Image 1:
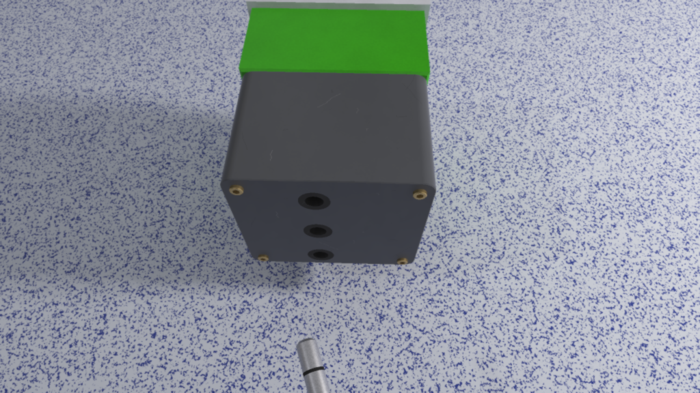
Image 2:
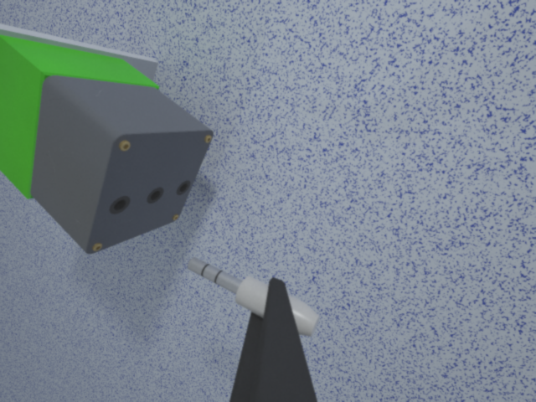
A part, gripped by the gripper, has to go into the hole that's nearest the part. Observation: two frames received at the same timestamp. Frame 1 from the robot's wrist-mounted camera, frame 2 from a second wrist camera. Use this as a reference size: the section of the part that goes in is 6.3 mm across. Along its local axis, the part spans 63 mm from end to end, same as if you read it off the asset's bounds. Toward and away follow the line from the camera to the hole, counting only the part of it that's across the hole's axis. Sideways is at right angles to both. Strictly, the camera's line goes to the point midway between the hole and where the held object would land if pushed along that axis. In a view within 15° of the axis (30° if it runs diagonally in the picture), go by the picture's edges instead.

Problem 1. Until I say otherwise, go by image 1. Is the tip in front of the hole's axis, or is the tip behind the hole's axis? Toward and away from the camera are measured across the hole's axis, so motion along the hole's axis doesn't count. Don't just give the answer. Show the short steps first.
Image 1: tip at [305, 340], hole at [314, 201]
Image 2: tip at [190, 262], hole at [120, 205]
Let g be the gap along the axis, d the offset away from image 1's camera, and s the offset to the right in image 1
s ≈ 0.6 mm
In image 1 it looks 42.3 mm out along the axis: 0.86 g + 0.51 d = 42.3
In image 2 it looks -2.9 mm across the axis (down is positive): -0.67 d - 0.74 s = -2.9
Solving: g = 47.0 mm, d = 3.7 mm
Answer: Behind
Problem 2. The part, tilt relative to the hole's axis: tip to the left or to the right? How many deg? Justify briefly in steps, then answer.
Tip at [305, 340]
10 mm back along its center line: [314, 373]
If it were straight, that would be at [302, 375]
The difference has a component of 11.3 px to the right
At about 3.44 px/mm, that's 11.3 / 3.44 = 3.3 mm
Its tail end leans asin(3.3 / 10) = 19° that way, so its tip points to the left
Answer: 19° left
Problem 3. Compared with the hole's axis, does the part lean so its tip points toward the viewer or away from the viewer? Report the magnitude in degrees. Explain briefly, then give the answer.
Tip at [305, 340]
10 mm back along its center line: [314, 373]
If it were straight, that would be at [302, 375]
The difference has a component of 0.3 px toward the viewer
At about 0.63 px/mm, that's 0.3 / 0.63 = 0.5 mm
Its tail end leans asin(0.5 / 10) = 3° that way, so its tip points away from the viewer
Answer: 3° away
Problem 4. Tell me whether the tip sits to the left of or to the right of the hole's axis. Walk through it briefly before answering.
Tip at [305, 340], hole at [314, 201]
Gap along the axis ≈ 47.2 mm
Pushed straight in, it lands at [315, 206]
Its miss has a component of 1.8 px to the right
Scale that way ≈ 2.84 px/mm
Offset = 1.8 / 2.84 = 0.6 mm
Answer: Right
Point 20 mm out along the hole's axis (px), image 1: [310, 253]
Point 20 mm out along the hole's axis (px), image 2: [146, 229]
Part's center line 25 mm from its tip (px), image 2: [234, 284]
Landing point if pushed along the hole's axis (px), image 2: [126, 203]
